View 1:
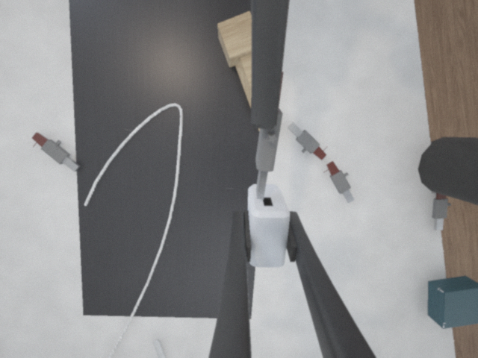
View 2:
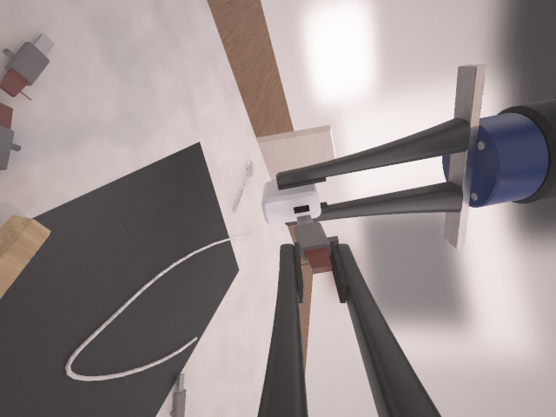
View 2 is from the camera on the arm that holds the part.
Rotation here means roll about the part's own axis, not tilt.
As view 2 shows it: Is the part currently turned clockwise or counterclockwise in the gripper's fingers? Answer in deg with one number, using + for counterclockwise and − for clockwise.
8.7
